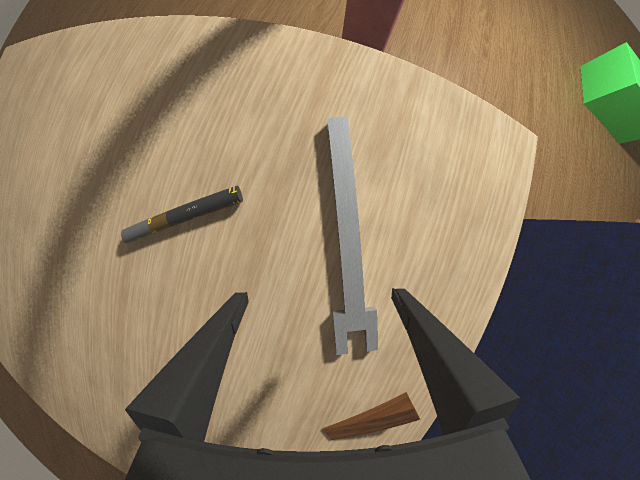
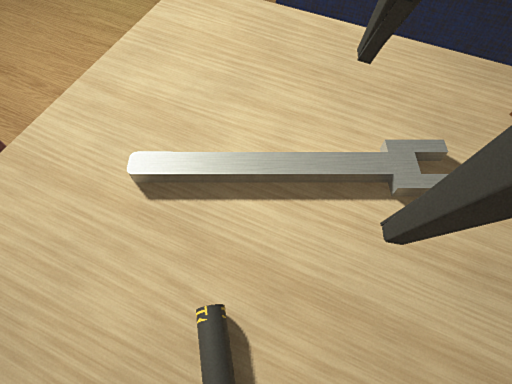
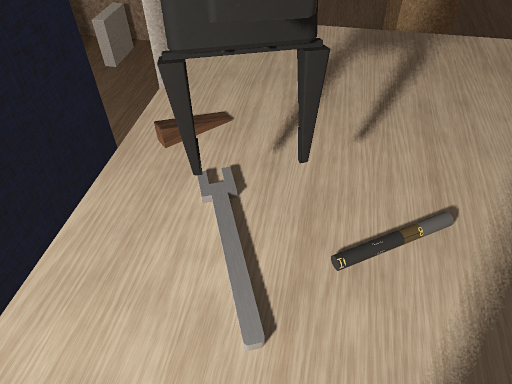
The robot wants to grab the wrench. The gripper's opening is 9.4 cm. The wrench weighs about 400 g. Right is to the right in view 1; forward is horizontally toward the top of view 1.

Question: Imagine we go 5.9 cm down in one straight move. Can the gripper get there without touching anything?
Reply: Yes
